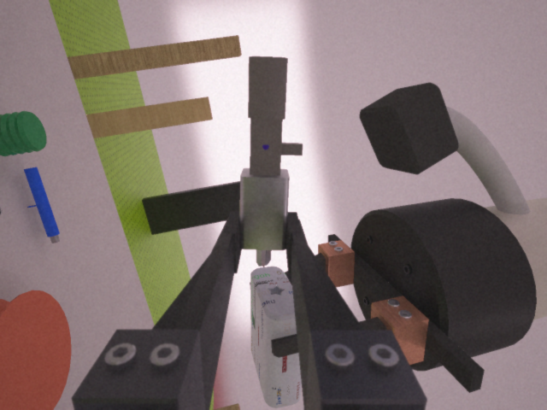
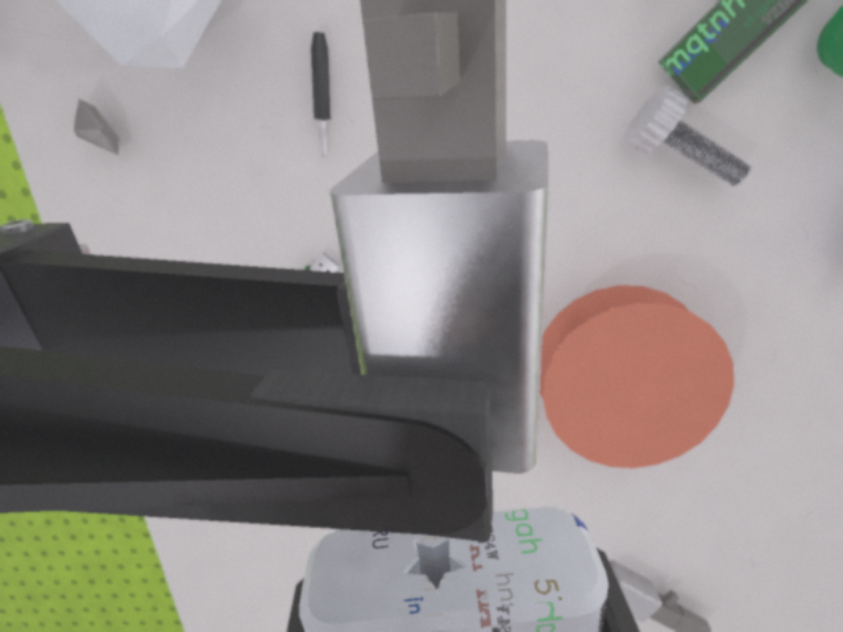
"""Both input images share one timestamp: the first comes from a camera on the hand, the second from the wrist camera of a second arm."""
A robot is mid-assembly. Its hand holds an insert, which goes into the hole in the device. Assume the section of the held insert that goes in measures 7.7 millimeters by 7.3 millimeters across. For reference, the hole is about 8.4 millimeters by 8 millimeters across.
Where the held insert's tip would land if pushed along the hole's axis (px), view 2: [469, 526]
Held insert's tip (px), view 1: [262, 265]
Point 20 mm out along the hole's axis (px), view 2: [421, 462]
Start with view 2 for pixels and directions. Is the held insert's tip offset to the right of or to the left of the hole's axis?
Right
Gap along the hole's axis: 11.1 mm
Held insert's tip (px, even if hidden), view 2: [465, 475]
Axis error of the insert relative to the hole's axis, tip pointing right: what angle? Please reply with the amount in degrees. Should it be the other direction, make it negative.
-1
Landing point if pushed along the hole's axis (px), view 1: [262, 285]
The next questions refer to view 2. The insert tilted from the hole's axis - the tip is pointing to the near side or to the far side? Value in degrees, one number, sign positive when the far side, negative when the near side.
1
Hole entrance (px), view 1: [276, 290]
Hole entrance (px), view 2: [434, 560]
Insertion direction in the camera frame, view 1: [-0.02, 0.95, 0.31]
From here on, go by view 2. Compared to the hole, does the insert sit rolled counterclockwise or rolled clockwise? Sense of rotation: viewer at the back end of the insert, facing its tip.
Clockwise
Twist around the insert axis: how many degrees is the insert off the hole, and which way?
15°, clockwise
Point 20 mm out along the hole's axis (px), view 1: [277, 252]
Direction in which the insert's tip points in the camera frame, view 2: [0.08, 0.86, 0.50]
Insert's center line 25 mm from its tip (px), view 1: [264, 216]
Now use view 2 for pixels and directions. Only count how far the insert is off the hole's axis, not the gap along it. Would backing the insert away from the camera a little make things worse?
Yes
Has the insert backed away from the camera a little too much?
Yes
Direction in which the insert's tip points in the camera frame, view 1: [-0.03, 0.96, 0.29]
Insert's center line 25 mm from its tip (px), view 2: [458, 332]
